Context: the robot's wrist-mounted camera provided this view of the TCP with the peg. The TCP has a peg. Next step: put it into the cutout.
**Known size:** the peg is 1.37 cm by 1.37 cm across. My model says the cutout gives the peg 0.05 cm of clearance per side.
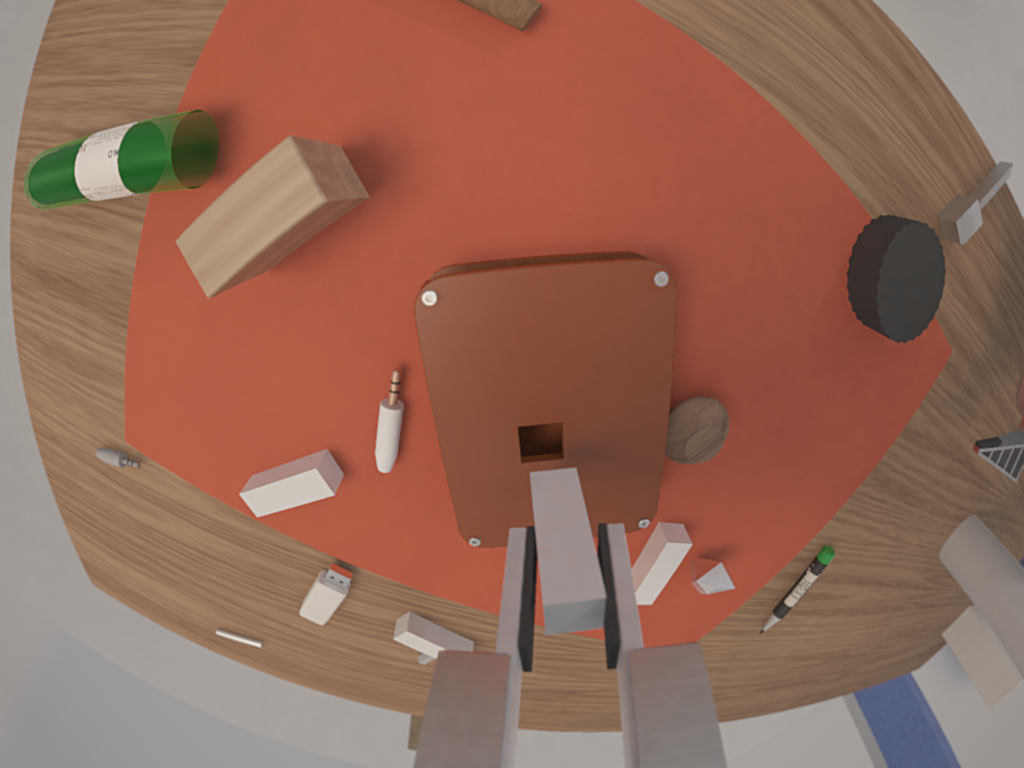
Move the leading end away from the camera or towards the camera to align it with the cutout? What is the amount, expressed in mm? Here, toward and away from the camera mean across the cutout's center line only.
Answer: Towards, 5.5 mm
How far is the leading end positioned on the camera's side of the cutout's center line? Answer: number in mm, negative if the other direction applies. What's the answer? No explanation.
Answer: -5.5
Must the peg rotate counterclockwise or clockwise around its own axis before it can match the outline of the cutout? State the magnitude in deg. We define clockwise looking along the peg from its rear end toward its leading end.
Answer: 0°
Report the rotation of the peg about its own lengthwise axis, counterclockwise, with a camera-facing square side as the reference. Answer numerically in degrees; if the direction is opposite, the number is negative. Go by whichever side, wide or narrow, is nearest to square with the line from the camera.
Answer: -5
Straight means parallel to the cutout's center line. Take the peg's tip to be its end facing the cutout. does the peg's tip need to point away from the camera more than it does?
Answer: yes
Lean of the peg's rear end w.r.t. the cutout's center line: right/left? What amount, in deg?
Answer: 0°
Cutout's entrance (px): [541, 443]
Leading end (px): [553, 487]
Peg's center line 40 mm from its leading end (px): [571, 595]
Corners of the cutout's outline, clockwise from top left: [517, 426], [562, 422], [564, 459], [521, 463]
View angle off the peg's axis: 42°
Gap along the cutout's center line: 16.8 mm
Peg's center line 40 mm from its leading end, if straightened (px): [571, 592]
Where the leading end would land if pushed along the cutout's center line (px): [548, 455]
